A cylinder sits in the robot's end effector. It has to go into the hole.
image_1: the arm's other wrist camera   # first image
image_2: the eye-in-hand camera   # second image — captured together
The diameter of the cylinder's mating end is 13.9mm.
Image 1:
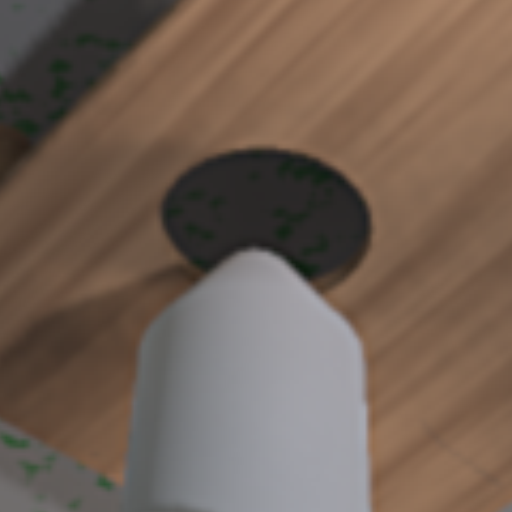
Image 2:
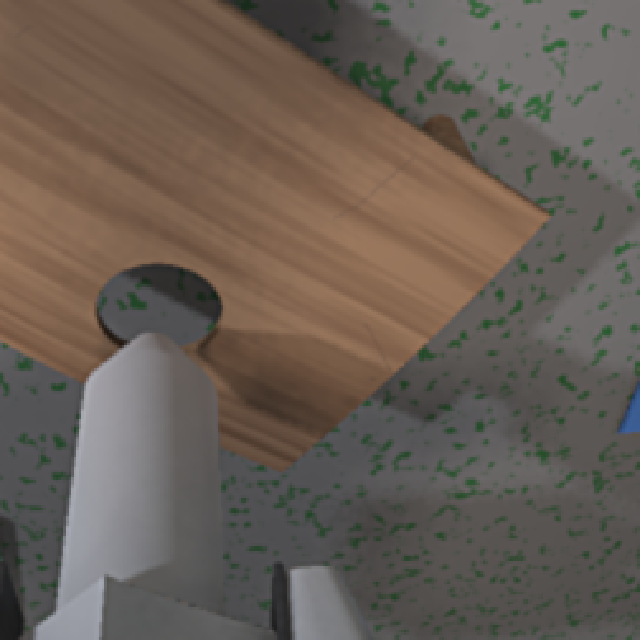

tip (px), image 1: [255, 276]
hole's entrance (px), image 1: [264, 230]
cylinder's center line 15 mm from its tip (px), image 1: [248, 443]
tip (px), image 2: [153, 347]
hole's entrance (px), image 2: [159, 313]
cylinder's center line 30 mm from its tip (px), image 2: [142, 568]
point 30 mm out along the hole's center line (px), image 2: [150, 518]
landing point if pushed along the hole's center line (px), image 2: [155, 316]
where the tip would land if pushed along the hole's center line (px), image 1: [257, 224]

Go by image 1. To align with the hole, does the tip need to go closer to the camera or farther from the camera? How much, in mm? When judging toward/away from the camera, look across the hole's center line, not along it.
farther, 1 mm
